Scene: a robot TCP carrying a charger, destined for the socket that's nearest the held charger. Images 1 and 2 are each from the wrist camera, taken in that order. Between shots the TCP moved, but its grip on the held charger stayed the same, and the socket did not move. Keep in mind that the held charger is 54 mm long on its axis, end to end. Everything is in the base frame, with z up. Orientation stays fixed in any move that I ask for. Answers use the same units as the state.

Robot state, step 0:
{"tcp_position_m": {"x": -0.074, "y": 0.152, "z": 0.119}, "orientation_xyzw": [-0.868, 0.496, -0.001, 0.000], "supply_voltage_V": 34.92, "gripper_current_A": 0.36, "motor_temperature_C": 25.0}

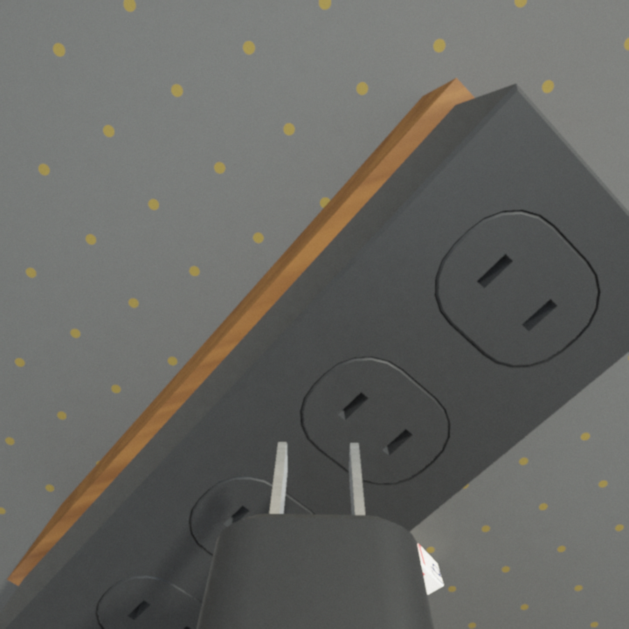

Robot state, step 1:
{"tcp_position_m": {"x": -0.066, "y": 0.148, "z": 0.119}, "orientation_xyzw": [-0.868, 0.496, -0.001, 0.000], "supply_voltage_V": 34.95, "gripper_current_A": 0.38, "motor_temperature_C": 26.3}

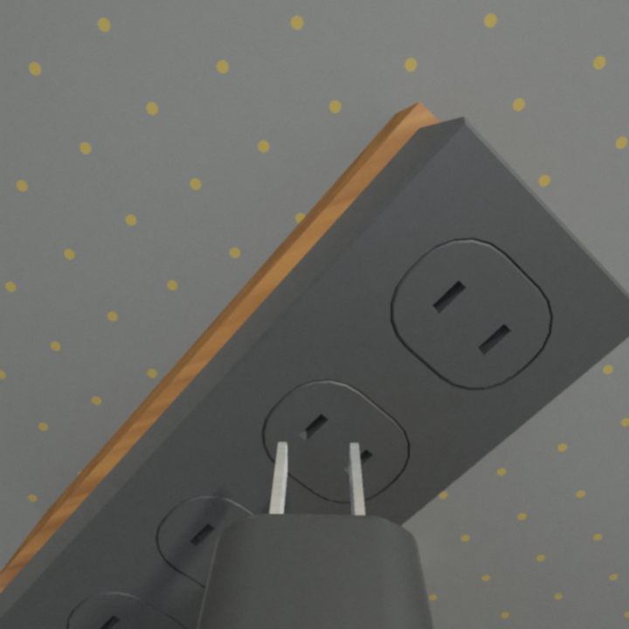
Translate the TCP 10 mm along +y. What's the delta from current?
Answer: {"x": 0.000, "y": 0.010, "z": 0.000}
